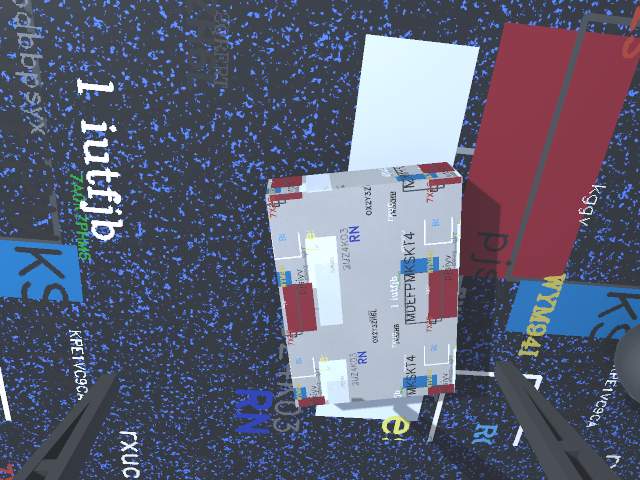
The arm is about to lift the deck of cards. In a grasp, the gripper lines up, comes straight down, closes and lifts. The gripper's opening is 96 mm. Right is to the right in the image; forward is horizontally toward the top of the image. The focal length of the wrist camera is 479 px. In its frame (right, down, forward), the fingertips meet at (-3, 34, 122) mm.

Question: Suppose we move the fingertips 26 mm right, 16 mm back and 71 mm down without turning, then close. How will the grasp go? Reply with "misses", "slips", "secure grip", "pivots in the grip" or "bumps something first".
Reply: secure grip

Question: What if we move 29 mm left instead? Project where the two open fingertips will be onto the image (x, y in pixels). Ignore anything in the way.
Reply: (3, 383) and (385, 370)

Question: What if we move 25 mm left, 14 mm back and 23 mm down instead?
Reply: (70, 367) and (381, 358)

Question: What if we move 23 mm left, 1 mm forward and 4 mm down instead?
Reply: (33, 368) and (406, 357)

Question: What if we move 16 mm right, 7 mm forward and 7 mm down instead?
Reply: (184, 340) and (546, 329)

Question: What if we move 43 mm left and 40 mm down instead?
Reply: (26, 299) and (320, 291)

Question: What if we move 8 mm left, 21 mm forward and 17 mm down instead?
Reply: (96, 274) and (455, 265)
